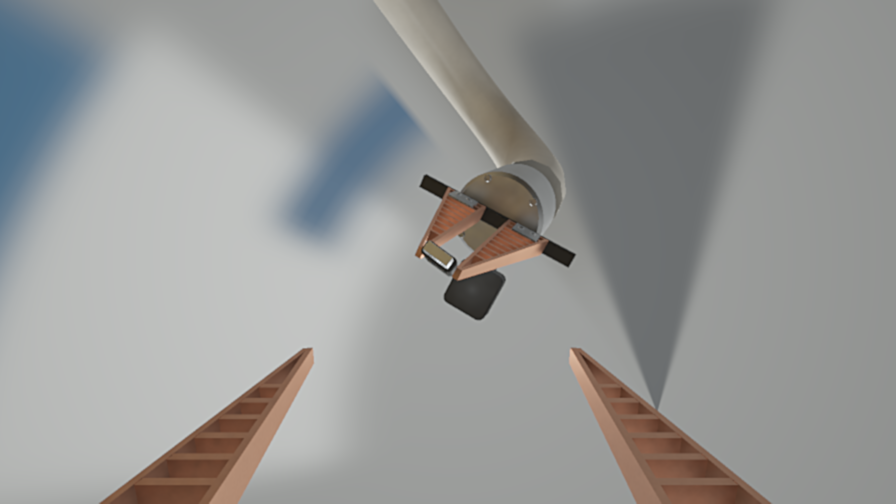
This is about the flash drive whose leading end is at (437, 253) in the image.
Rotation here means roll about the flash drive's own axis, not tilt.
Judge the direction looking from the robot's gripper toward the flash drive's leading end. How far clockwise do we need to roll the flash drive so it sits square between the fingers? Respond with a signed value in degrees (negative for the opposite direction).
+6.2
